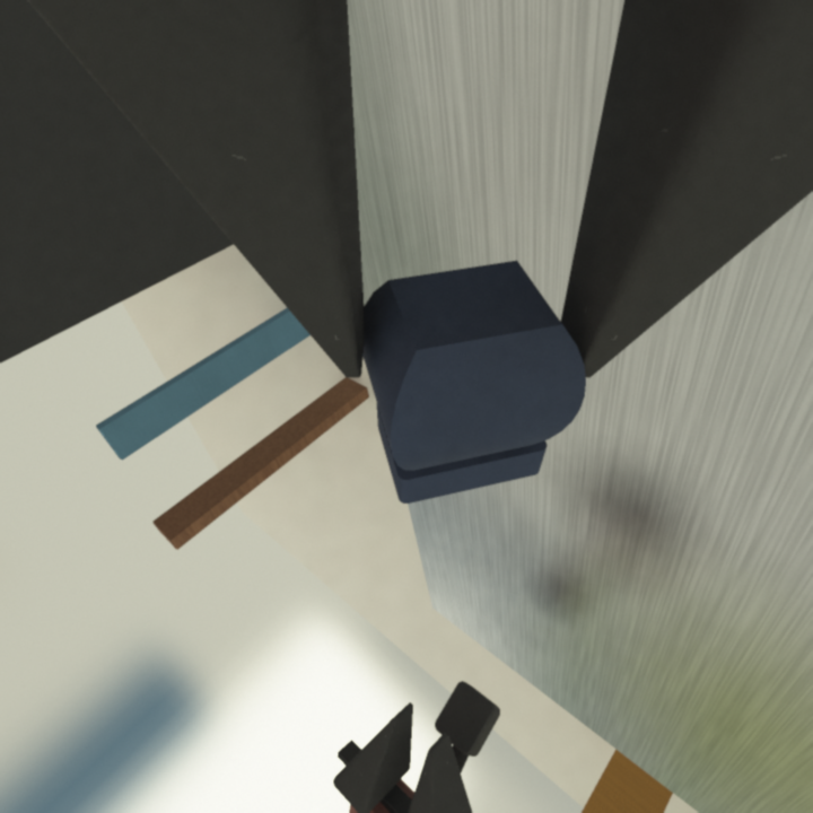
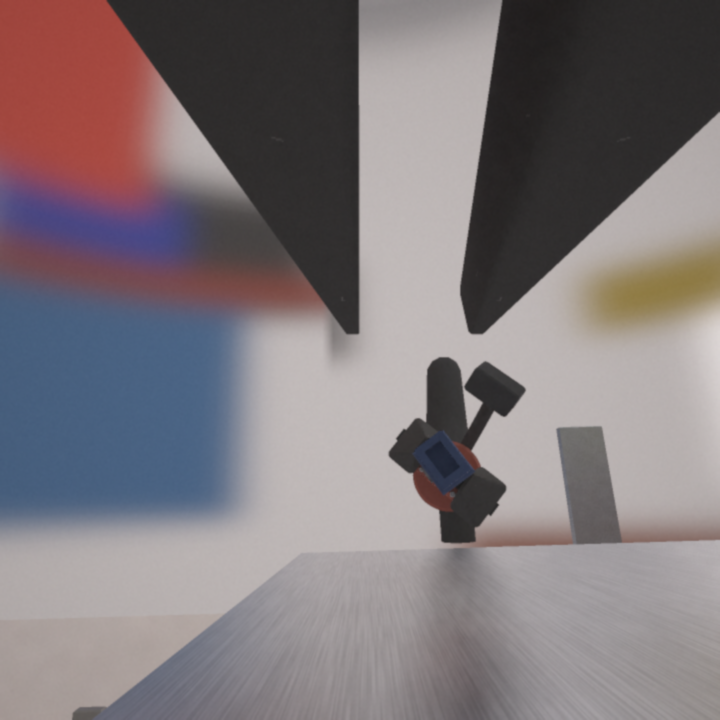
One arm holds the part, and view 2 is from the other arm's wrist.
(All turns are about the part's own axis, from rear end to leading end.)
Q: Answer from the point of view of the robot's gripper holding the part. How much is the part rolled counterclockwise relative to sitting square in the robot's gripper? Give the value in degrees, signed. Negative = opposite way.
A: 14
